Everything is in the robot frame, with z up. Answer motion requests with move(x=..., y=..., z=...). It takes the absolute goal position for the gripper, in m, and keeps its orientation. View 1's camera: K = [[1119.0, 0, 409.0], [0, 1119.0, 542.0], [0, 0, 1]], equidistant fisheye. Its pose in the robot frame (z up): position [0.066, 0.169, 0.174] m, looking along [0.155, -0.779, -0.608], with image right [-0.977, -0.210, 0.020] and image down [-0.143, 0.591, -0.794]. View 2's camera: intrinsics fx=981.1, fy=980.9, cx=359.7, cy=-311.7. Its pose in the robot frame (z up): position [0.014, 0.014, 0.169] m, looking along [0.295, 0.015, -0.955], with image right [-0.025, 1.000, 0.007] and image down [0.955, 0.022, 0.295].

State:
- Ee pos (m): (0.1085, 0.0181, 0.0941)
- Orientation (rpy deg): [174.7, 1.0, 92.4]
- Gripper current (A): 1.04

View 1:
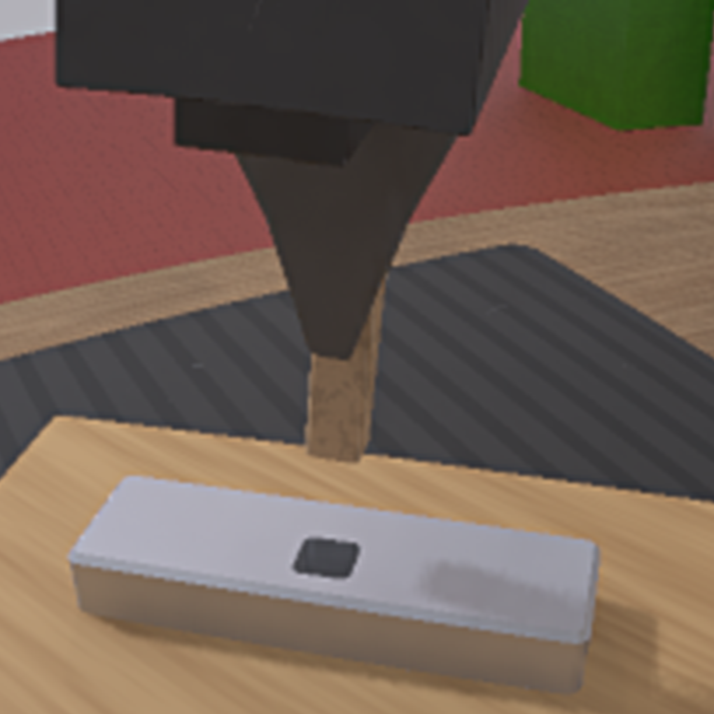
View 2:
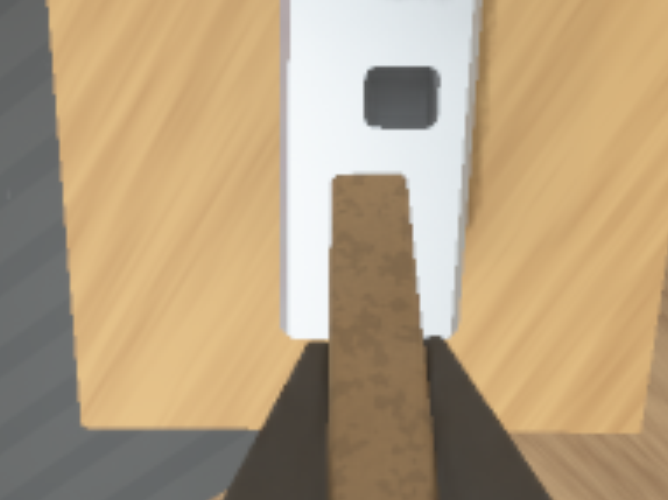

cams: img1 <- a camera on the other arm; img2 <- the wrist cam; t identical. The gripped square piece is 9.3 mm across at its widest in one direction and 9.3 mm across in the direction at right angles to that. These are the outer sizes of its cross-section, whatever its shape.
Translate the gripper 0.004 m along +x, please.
move(x=0.1125, y=0.0181, z=0.0941)
